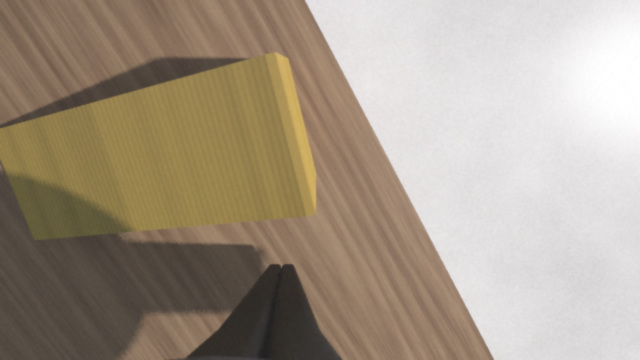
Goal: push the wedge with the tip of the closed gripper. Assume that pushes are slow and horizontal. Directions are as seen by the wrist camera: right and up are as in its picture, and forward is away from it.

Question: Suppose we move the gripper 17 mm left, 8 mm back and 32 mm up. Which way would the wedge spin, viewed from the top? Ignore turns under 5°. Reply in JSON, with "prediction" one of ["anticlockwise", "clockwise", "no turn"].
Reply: {"prediction": "anticlockwise"}

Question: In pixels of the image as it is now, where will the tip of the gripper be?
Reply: (214, 161)

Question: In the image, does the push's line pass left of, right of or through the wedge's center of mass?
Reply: Right of it
